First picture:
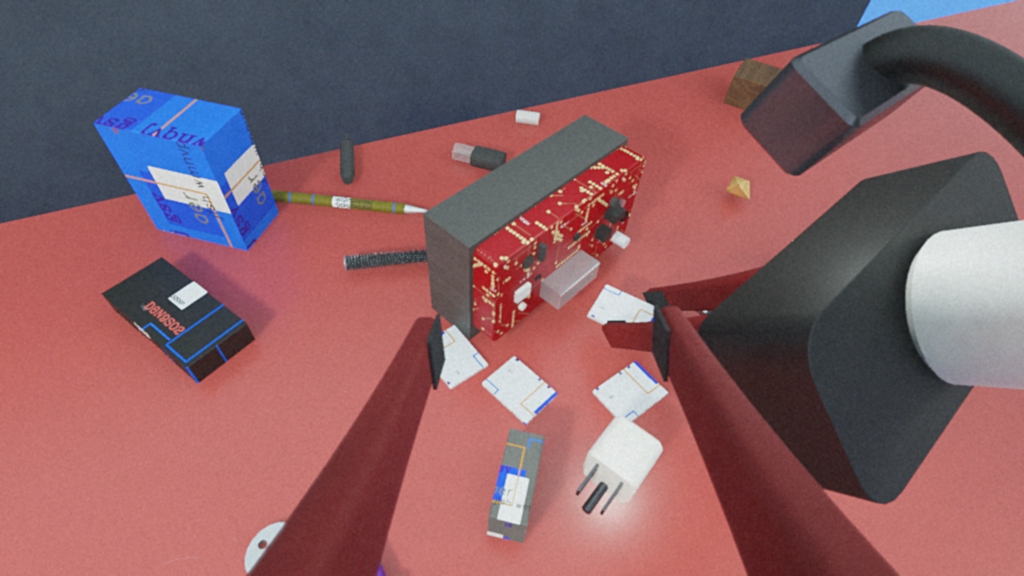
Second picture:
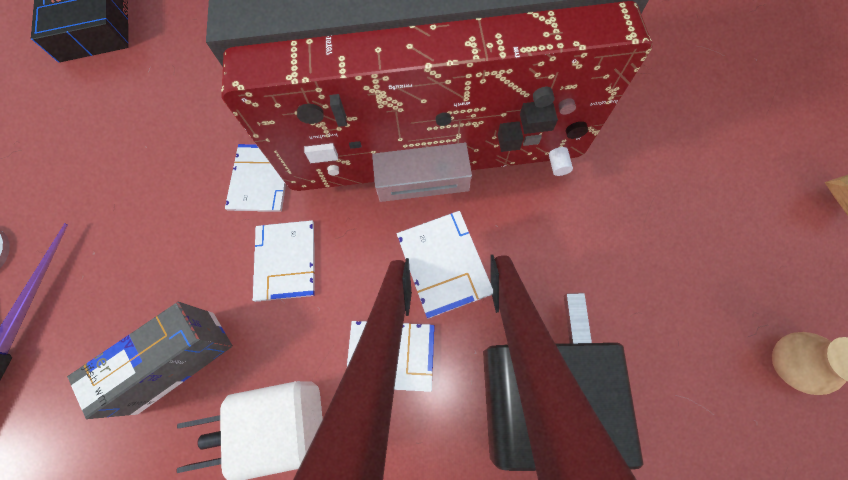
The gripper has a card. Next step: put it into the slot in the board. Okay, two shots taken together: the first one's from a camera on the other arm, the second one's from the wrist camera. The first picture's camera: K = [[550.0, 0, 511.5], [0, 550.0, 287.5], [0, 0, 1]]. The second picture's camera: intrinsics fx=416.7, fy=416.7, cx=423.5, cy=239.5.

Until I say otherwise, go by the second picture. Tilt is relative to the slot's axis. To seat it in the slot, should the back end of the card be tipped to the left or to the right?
left
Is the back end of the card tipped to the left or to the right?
right
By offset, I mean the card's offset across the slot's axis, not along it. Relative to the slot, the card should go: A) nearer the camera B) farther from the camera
A
